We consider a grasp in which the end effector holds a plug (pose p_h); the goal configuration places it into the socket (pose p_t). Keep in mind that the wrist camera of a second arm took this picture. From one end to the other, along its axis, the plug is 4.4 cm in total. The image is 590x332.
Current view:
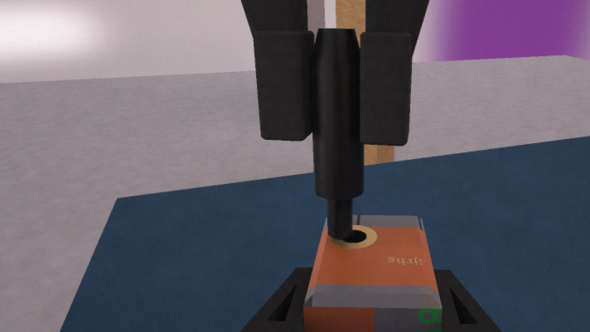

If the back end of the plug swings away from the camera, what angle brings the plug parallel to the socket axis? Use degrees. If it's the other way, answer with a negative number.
0.0

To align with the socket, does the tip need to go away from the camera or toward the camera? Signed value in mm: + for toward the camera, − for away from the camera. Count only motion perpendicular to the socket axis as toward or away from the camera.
0
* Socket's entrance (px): [353, 236]
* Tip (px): [340, 235]
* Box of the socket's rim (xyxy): [340, 230, 366, 243]
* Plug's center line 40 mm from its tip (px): [336, 48]
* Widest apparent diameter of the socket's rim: 27 px
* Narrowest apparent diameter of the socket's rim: 13 px
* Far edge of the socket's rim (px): [353, 230]
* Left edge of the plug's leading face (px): [331, 235]
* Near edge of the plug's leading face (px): [340, 240]
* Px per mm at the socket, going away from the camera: 2.3
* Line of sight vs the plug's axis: 60.6 degrees
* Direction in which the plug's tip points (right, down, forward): [-0.01, 0.94, 0.34]
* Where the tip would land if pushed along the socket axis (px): [340, 236]
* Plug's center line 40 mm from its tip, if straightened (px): [336, 48]
